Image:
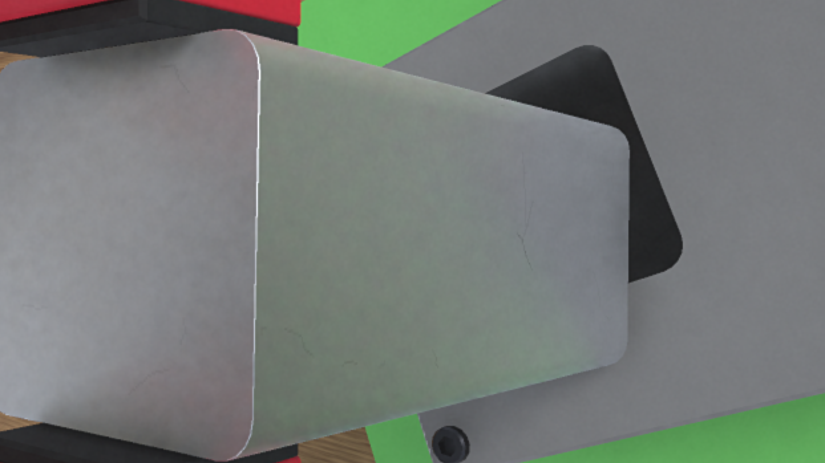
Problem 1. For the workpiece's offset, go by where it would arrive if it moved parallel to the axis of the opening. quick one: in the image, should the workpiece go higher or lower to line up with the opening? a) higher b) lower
a

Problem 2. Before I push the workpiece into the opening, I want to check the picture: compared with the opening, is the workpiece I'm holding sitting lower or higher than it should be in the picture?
lower

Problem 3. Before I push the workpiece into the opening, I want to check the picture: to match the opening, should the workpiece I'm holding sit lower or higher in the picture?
higher

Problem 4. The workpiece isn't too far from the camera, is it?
Yes, it is.

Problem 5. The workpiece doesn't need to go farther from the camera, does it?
No, it doesn't.

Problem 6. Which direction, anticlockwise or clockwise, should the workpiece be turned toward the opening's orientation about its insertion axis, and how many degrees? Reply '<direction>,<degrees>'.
anticlockwise,21

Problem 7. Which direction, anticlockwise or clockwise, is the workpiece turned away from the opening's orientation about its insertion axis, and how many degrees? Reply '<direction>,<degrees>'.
clockwise,21
